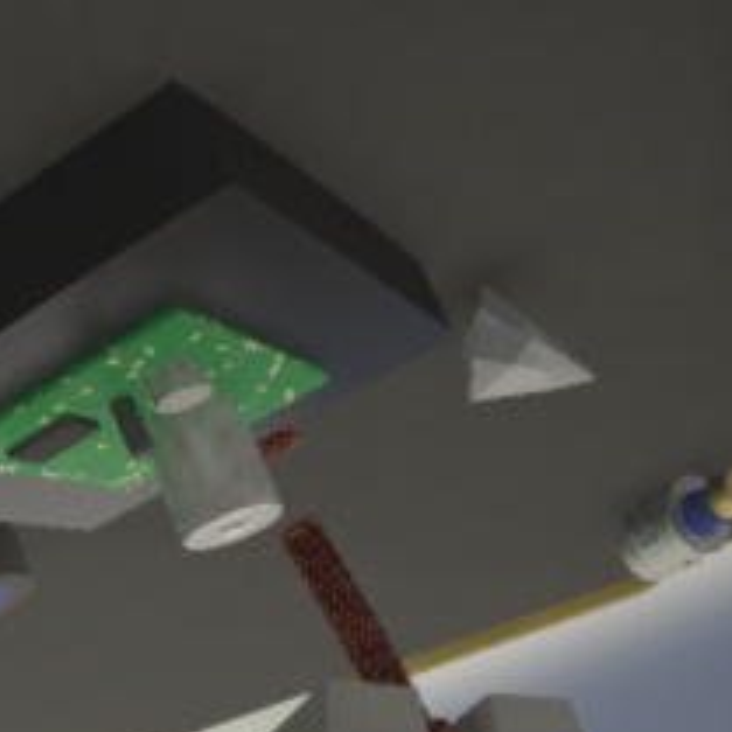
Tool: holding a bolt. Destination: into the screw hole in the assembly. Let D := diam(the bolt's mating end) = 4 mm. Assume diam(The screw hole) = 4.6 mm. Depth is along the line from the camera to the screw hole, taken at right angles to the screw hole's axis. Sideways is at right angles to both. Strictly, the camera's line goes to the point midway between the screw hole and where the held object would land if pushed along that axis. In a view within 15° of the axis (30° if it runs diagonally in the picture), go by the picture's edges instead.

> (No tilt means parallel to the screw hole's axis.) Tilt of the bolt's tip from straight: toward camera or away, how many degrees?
Toward, 19.1°
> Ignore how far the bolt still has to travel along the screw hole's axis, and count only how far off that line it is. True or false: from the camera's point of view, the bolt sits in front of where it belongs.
True
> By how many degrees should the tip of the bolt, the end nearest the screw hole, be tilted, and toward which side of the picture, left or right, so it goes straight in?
9.8° to the right
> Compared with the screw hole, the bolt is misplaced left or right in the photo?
Right
